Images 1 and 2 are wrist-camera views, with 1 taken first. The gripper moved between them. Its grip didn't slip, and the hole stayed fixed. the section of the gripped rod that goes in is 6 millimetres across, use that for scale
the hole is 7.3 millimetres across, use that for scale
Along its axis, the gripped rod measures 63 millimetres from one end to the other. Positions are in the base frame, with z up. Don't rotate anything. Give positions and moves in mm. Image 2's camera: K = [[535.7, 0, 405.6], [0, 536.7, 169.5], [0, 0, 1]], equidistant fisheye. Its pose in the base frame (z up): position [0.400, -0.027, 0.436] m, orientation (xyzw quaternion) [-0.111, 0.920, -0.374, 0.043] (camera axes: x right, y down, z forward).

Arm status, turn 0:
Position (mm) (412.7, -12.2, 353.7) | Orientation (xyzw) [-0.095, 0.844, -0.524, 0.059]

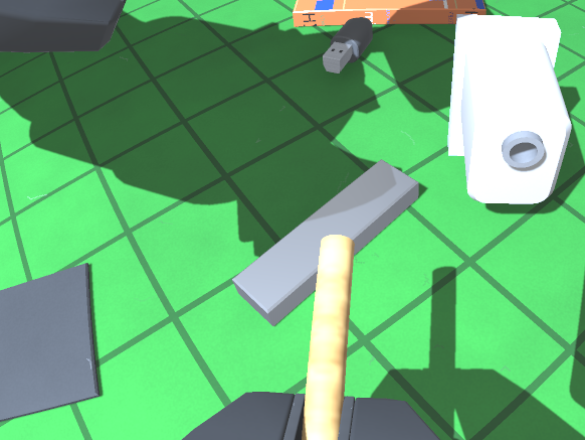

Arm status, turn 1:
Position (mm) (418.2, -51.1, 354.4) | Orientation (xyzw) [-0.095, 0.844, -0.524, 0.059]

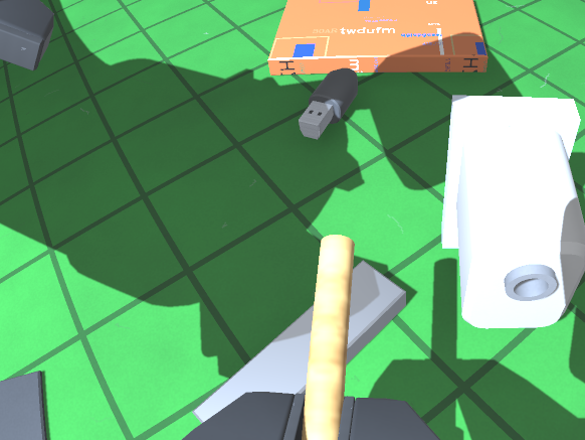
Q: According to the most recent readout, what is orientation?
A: [-0.095, 0.844, -0.524, 0.059]

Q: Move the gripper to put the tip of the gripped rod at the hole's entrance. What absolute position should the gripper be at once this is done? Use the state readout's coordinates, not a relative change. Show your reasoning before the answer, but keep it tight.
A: Now at (418.2, -51.1, 354.4)
Move by (-36.6, -9.6, -16.6)
x: 418.2 - 36.6 = 381.6
y: -51.1 - 9.6 = -60.7
z: 354.4 - 16.6 = 337.8
So: (381.6, -60.7, 337.8)

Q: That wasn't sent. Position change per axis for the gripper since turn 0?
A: (5.5, -38.9, 0.7)
